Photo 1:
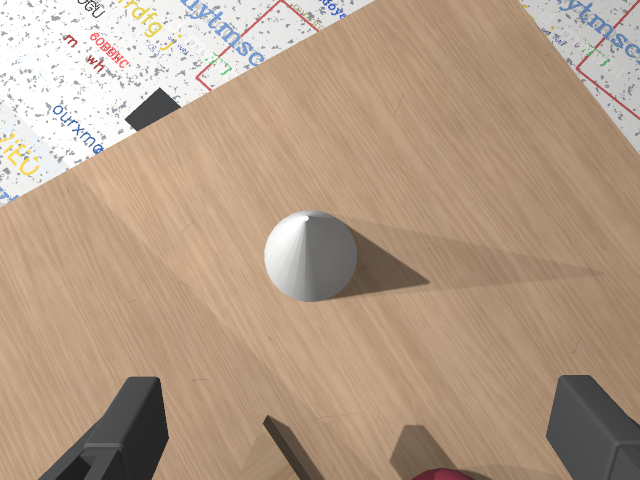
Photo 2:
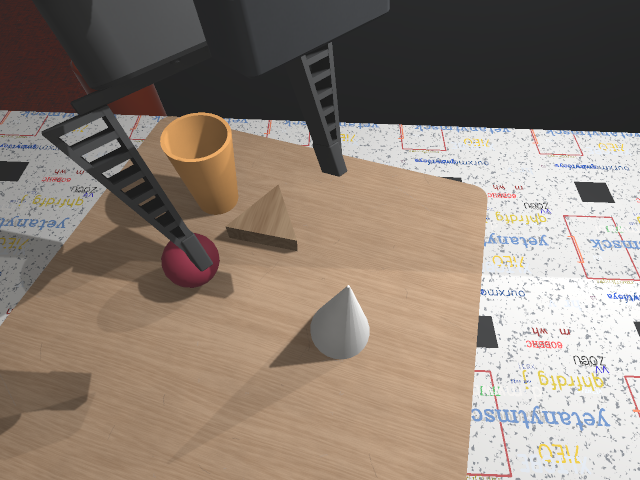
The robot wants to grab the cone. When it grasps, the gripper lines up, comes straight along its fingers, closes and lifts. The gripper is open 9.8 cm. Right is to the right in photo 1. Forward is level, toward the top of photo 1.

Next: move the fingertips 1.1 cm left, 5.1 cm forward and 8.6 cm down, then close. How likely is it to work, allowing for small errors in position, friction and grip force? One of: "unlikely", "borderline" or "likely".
likely

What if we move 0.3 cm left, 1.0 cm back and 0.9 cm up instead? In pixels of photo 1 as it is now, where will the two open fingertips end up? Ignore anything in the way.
(135, 464) and (563, 462)

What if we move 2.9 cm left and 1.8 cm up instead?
(2, 425) and (461, 423)
